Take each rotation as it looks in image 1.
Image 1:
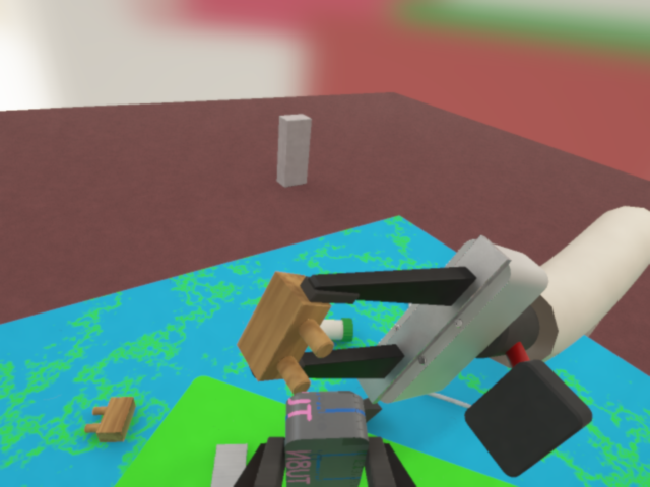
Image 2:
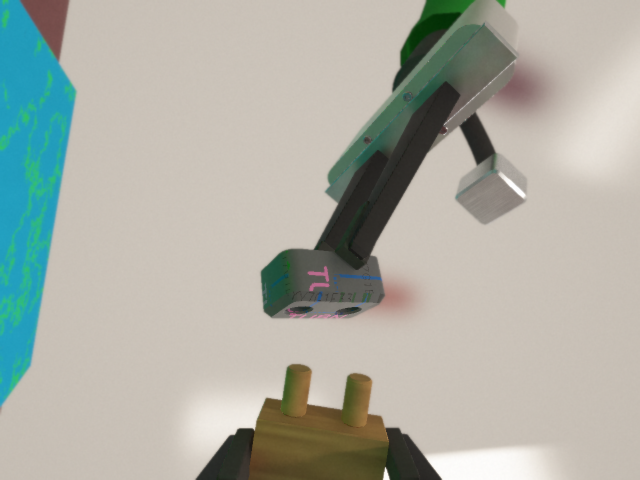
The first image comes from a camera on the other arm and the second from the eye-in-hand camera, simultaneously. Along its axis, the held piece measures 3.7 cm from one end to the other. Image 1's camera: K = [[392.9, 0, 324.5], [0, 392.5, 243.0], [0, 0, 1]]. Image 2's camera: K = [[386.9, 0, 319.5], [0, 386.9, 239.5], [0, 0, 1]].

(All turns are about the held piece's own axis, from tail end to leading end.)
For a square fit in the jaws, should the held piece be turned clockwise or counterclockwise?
Counterclockwise
